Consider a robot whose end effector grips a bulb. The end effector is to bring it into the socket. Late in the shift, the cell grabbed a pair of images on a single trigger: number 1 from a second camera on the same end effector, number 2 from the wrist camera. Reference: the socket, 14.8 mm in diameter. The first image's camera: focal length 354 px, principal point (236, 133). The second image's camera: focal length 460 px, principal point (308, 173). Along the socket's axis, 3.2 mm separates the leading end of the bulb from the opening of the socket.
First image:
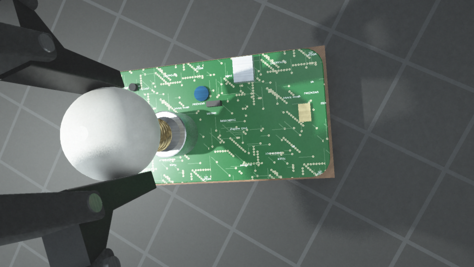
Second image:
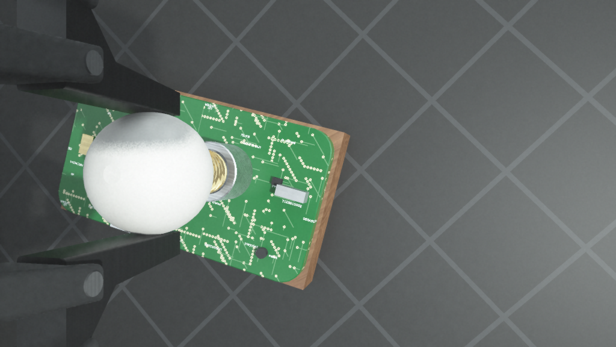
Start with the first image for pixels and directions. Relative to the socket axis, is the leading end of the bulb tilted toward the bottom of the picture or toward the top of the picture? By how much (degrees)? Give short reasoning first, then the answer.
Leading end at (157, 135)
30 mm back along its center line: (115, 134)
If it were straight, that would be at (116, 135)
The difference has a component of 1.4 px toward the top of the picture
At about 3.02 px/mm, that's 1.4 / 3.02 = 0.5 mm
Its back end leans asin(0.5 / 30) = 1° that way, so its leading end points toward the bottom of the picture
So: Down, 1°
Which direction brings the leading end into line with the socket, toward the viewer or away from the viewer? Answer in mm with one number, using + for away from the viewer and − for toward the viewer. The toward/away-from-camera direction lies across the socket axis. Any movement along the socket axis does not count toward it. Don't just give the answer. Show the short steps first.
The first image: leading end at (157, 135), socket at (163, 134)
The second image: leading end at (207, 171), socket at (207, 171)
Let g be the gap along the axis, d the offset away from the first image's camera, and s the offset downward in the first image
s ≈ 0.4 mm
In the first image it looks 2.7 mm out along the axis: 0.42 g + 0.91 d = 2.7
In the second image it looks 0.0 mm out along the axis: 0.44 g - 0.85 d - 0.28 s = 0.0
Solving: g = 3.2 mm, d = 1.5 mm
So: -1.5
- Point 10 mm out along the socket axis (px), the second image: (193, 171)
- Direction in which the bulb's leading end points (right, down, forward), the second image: [0.23, -0.02, 0.97]
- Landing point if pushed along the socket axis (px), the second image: (212, 171)
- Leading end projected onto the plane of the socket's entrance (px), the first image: (160, 135)
